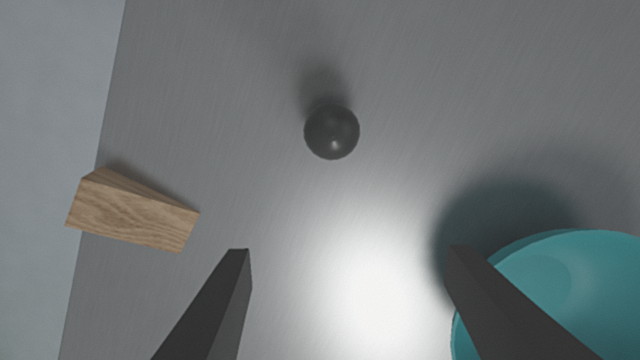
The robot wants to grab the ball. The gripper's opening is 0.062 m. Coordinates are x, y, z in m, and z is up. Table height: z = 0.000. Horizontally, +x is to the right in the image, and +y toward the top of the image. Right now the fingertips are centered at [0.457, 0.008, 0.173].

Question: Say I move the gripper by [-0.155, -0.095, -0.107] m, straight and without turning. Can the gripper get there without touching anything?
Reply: Yes

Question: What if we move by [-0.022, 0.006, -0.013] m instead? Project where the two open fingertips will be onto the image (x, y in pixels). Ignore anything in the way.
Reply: [190, 231] and [370, 228]

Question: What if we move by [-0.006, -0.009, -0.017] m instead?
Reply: [242, 263] and [409, 260]

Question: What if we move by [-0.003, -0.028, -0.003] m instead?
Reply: [247, 329] and [423, 325]

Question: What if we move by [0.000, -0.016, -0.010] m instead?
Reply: [258, 289] and [431, 285]
